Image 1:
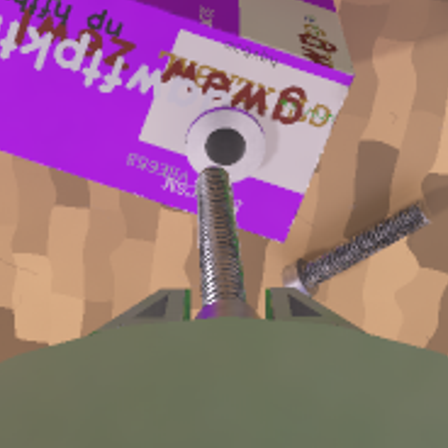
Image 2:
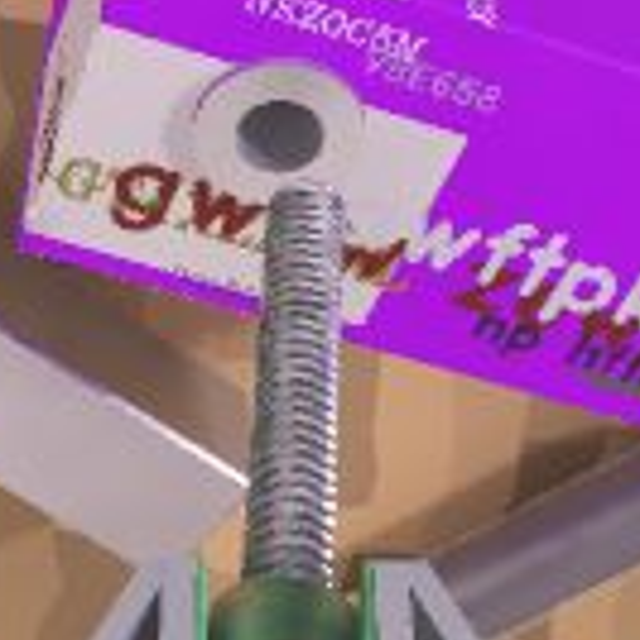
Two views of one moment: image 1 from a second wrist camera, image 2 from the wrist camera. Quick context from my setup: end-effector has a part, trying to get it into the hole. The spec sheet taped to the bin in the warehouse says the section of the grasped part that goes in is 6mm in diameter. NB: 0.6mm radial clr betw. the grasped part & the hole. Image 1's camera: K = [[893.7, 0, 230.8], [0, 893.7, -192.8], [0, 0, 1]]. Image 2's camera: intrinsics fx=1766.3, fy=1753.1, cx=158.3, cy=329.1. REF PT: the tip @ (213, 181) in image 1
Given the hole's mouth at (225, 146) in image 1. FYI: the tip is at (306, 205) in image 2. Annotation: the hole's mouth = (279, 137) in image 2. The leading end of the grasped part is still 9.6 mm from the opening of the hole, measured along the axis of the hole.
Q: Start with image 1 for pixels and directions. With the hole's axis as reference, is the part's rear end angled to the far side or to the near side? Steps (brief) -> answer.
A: If it were straight, the part would be seen about 33° from end-on
It's seen about 28° from end-on
Its rear end leans 33 - 28 = 5° to the near side, so its tip points to the far side
Final answer: near side
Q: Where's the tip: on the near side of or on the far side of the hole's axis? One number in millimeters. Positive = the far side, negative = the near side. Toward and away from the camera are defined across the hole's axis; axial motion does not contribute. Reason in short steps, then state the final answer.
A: Image 1: tip at (213, 181), hole at (225, 146)
Image 2: tip at (306, 205), hole at (279, 137)
Let g be the gap along the axis, d the offset away from image 1's camera, and s the offset to the right in image 1
s ≈ -1.9 mm
In image 1 it looks 5.4 mm out along the axis: 0.52 g + 0.86 d + 0.01 s = 5.4
In image 2 it looks 5.3 mm out along the axis: 0.58 g - 0.81 d - 0.04 s = 5.3
Solving: g = 9.7 mm, d = 0.5 mm
Final answer: 0.5
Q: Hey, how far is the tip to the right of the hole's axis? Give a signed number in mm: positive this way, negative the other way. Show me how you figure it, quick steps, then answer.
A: Tip at (213, 181), hole at (225, 146)
Gap along the axis ≈ 9.6 mm
Pushed straight in, it lands at (214, 149)
Its miss has a component of 10.9 px left
Scale that way ≈ 5.69 px/mm
Offset = 10.9 / 5.69 = 1.9 mm
Final answer: -1.9
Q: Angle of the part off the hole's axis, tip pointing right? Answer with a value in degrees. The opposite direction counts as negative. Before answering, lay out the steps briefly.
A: Tip at (213, 181)
30 mm back along its center line: (223, 295)
If it were straight, that would be at (210, 316)
The difference has a component of 12.6 px right
At about 7.58 px/mm, that's 12.6 / 7.58 = 1.7 mm
Its rear end leans asin(1.7 / 30) = 3° that way, so its tip points left
Final answer: -3
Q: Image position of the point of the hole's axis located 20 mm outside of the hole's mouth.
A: (225, 218)
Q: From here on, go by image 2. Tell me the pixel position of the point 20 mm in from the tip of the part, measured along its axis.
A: (295, 403)
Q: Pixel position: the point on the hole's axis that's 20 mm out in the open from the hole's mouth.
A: (282, 297)
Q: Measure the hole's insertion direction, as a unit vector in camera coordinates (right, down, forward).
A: [0.04, -0.67, 0.74]
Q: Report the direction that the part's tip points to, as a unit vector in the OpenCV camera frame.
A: [0.09, -0.74, 0.67]
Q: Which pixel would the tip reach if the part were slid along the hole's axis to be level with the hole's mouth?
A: (303, 132)
